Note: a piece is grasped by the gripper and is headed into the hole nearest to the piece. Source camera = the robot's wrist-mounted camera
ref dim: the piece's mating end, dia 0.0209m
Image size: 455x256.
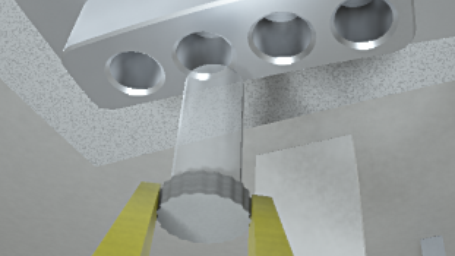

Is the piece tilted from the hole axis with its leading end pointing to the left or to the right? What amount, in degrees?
Left, 1°
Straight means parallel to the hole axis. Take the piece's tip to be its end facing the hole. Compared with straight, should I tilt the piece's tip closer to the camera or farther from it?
Closer to the camera.
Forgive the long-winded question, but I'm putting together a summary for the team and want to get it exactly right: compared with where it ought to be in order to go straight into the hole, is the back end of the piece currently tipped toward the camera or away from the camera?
Toward
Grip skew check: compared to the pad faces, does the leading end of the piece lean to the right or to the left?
Left
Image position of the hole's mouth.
[204, 56]
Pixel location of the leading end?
[214, 85]
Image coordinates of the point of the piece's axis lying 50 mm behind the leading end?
[204, 203]
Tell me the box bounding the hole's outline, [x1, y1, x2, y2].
[175, 34, 232, 76]
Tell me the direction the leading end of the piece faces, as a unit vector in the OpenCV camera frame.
[0.04, -0.77, 0.64]
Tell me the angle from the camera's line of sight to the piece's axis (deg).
41°
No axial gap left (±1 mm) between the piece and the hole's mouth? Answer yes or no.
No
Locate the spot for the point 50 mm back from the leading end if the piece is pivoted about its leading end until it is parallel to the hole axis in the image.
[201, 210]
